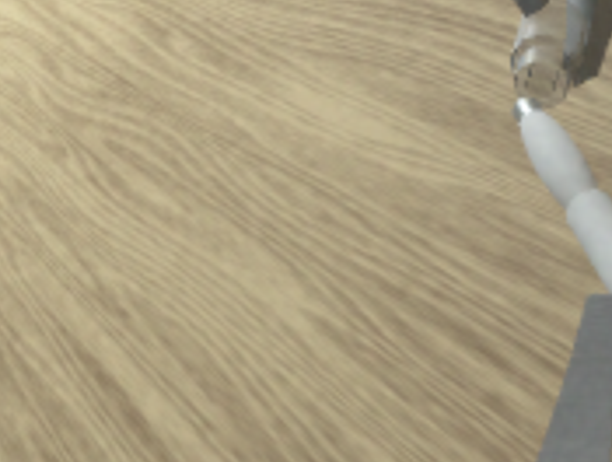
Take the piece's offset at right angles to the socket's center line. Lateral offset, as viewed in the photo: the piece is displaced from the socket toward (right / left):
Left

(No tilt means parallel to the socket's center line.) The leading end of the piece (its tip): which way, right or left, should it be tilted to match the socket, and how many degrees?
Right, 23°
